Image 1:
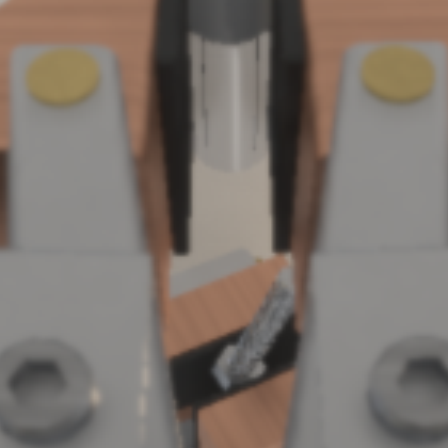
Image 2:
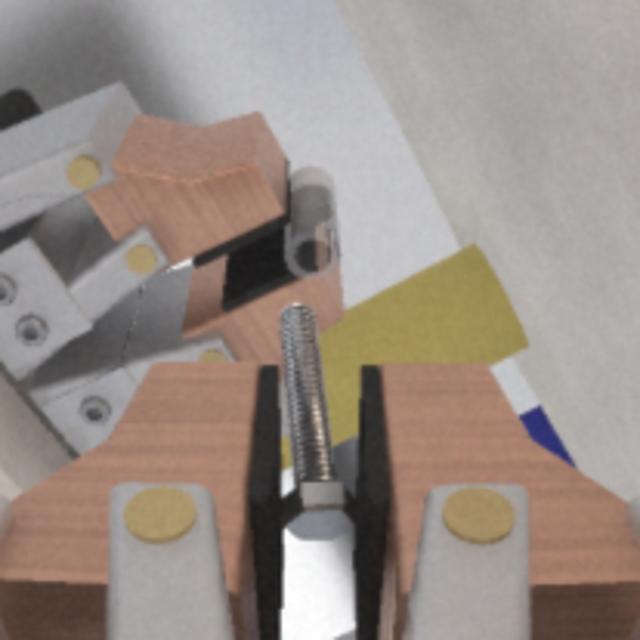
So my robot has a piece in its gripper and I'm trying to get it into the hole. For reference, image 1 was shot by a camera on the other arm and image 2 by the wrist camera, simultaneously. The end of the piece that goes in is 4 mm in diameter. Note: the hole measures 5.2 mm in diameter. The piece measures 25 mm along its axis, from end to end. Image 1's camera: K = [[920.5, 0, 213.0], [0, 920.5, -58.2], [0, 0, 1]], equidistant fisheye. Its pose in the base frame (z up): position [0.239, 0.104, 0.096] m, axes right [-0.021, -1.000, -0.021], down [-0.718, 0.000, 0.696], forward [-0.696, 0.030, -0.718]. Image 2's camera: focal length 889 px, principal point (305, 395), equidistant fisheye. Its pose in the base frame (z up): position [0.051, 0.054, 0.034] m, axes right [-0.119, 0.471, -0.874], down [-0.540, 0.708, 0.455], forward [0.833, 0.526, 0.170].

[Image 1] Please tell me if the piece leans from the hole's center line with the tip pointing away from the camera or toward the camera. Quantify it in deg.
away, 4.6°
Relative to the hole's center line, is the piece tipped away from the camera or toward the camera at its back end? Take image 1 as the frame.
toward
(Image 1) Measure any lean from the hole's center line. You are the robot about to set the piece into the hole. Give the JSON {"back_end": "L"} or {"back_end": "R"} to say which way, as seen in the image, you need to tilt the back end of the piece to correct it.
{"back_end": "R"}
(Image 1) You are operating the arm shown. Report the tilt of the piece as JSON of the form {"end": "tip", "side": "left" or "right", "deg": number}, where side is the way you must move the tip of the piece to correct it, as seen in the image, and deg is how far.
{"end": "tip", "side": "left", "deg": 16.4}
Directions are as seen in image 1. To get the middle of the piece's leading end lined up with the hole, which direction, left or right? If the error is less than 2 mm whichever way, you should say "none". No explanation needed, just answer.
left
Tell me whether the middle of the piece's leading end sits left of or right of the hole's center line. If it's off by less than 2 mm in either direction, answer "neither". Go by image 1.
right
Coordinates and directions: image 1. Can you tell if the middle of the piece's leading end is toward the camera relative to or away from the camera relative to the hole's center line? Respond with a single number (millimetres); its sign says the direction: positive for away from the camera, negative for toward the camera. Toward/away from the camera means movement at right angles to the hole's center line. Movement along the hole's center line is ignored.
2.2
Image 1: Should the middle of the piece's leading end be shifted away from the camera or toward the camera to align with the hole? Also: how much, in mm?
toward, 2.2 mm
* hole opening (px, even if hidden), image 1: (230, 142)
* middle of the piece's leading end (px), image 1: (294, 278)
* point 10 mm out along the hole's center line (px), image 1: (231, 202)
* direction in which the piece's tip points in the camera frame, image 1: [0.27, -0.80, -0.53]
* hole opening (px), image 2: (312, 255)
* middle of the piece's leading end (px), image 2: (297, 315)
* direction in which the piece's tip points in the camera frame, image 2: [-0.08, -0.79, 0.60]
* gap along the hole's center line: 28.2 mm
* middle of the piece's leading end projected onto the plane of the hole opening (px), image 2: (297, 204)
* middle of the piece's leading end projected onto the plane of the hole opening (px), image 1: (307, 129)
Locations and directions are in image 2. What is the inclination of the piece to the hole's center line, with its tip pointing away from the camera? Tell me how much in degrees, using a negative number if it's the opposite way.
-16.5
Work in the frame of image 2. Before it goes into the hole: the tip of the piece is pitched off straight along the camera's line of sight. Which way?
Toward the lens
